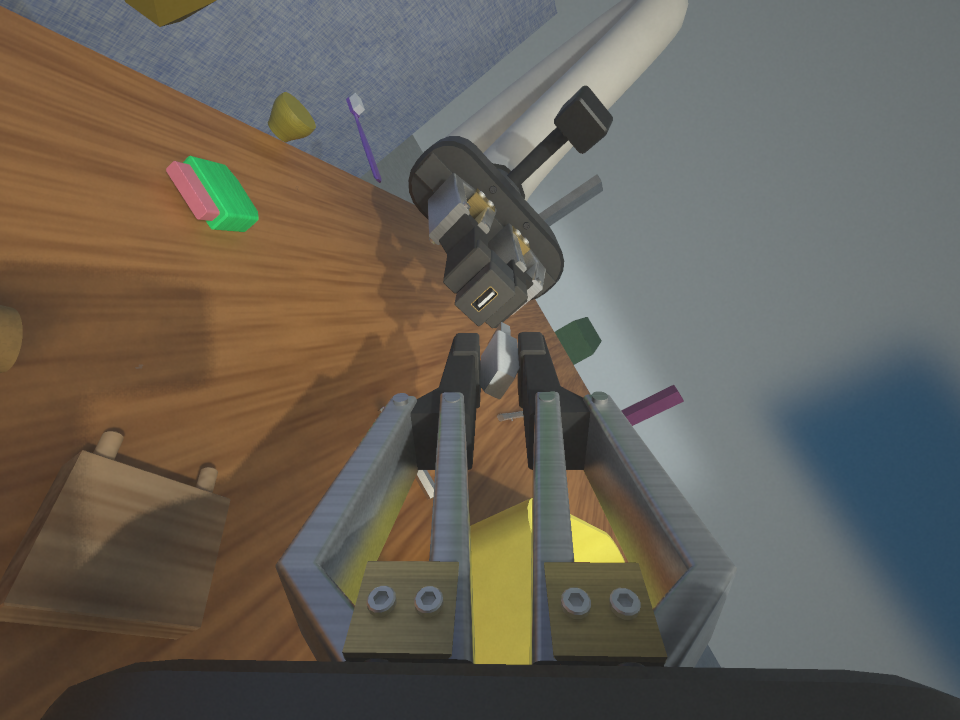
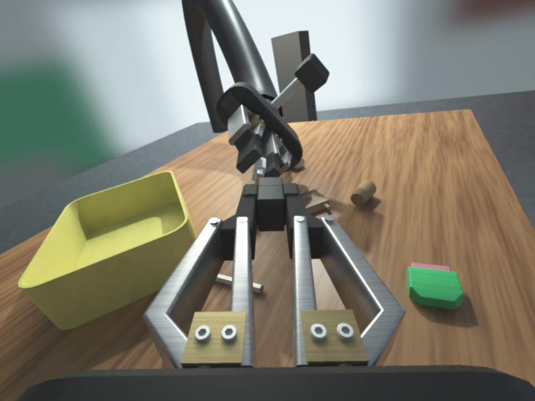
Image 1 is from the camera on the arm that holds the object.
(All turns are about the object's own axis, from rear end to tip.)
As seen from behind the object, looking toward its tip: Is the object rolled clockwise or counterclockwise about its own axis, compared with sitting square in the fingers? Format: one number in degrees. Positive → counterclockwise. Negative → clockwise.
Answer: -30

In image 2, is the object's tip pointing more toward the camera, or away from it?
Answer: Toward

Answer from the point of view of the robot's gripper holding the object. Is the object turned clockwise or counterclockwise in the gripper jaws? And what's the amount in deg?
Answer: 30° clockwise
